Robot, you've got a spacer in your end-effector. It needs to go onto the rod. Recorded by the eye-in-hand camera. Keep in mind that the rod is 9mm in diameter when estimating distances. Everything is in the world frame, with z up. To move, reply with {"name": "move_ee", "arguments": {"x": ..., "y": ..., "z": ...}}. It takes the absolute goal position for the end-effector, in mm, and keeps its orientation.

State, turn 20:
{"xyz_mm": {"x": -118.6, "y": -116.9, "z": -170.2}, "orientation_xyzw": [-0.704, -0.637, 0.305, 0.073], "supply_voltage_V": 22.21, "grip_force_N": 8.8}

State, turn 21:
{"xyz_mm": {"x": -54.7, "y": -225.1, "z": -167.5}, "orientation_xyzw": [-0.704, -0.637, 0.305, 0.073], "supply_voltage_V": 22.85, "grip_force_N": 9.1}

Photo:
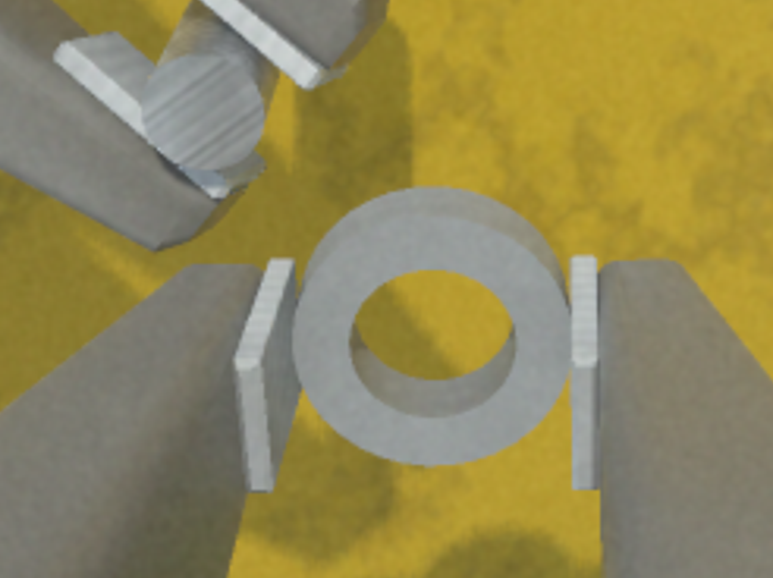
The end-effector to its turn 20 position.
{"name": "move_ee", "arguments": {"x": -118.6, "y": -116.9, "z": -170.2}}

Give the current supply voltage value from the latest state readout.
22.85 V

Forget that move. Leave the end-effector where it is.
{"name": "move_ee", "arguments": {"x": -54.7, "y": -225.1, "z": -167.5}}
